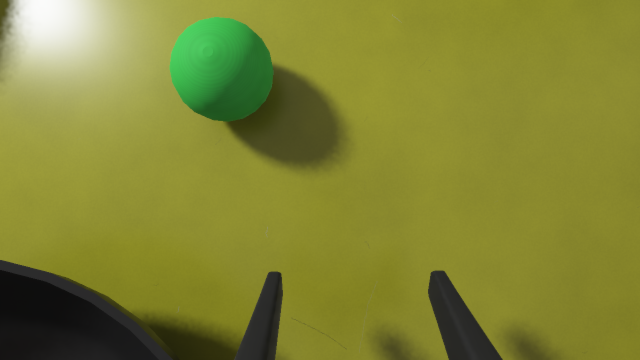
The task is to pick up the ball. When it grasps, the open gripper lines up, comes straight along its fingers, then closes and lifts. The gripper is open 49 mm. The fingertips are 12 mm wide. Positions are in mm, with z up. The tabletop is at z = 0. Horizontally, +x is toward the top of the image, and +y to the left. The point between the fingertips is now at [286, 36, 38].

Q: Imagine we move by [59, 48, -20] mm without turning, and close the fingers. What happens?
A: A finger catches its edge, and pushes it aside.

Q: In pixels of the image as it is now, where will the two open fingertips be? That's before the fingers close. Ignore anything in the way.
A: [167, 121] and [290, 120]

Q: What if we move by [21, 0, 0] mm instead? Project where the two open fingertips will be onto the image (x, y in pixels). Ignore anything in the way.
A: [282, 220] and [428, 219]

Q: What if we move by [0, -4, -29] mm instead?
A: [300, 267] and [419, 266]

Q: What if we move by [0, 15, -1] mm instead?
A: [239, 282] and [384, 281]

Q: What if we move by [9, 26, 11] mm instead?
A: [193, 259] and [352, 258]

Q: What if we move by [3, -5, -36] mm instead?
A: [303, 258] and [418, 257]
